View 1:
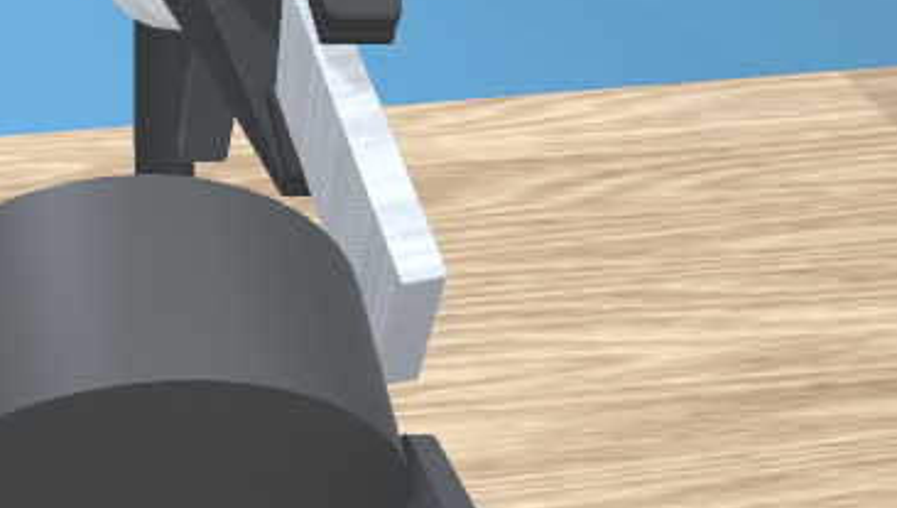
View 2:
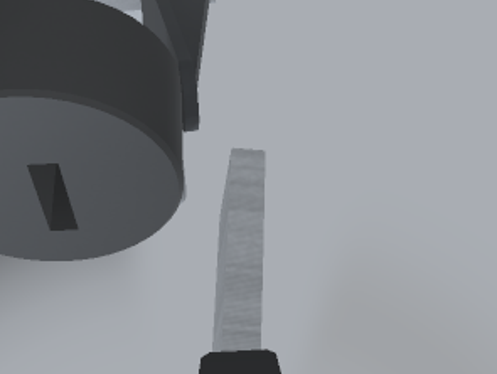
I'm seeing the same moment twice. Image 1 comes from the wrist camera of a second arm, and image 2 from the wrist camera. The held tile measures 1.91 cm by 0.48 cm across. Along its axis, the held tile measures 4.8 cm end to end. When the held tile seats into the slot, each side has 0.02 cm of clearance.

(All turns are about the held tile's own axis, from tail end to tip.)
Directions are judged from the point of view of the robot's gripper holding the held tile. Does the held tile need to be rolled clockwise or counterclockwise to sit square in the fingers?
Counterclockwise
